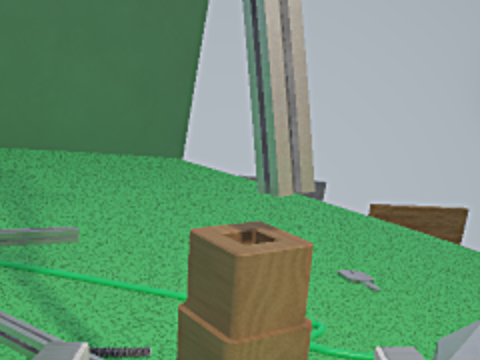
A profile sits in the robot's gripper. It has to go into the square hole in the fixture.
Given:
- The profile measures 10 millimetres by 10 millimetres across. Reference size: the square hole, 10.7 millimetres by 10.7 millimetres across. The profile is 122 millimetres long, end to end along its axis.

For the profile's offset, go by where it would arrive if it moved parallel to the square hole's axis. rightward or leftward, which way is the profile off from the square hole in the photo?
rightward

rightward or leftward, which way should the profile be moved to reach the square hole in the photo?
leftward

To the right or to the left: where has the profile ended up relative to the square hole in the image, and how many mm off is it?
To the right, 8 mm

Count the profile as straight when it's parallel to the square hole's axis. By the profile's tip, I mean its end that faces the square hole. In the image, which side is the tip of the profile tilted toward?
Right

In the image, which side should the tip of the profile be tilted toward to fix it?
Left

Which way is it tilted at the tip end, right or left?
right
